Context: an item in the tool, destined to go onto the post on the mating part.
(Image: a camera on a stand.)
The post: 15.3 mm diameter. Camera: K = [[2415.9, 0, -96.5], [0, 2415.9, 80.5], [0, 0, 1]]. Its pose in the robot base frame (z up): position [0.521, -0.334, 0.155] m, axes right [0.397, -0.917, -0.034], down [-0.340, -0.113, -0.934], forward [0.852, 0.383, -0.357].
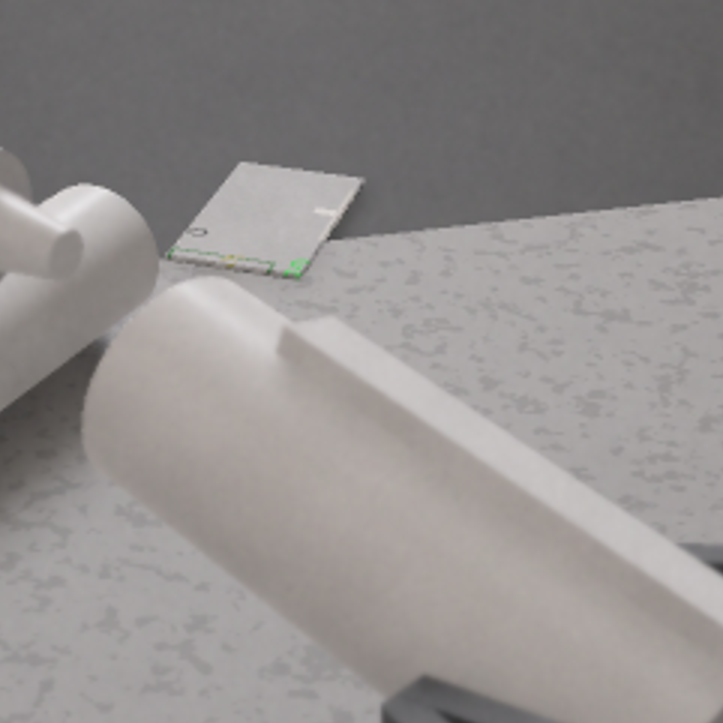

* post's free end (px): (66, 255)
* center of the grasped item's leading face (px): (166, 376)
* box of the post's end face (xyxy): [48, 229, 83, 280]
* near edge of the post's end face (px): (51, 249)
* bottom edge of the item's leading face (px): (108, 474)
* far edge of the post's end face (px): (80, 260)
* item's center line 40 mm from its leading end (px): (543, 654)
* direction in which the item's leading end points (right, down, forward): [-0.61, -0.42, 0.67]
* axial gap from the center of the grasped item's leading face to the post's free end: 11.3 mm
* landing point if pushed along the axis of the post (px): (63, 336)
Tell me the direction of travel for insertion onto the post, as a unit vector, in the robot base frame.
[0.35, 0.94, 0.00]
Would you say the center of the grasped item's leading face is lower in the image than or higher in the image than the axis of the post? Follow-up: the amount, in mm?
lower, 6.7 mm
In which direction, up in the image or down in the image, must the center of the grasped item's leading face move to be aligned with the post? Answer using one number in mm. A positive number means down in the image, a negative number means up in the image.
-6.7
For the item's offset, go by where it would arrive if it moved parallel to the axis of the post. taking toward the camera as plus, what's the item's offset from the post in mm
-3.7 mm
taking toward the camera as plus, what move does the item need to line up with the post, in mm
+3.7 mm
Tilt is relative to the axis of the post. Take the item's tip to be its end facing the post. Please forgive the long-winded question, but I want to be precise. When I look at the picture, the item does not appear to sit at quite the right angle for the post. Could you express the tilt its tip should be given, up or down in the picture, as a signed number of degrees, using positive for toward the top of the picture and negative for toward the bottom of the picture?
-13°
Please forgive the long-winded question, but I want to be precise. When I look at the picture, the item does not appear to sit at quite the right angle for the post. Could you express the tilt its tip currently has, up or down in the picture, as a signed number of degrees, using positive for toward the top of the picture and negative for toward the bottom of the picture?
+13°
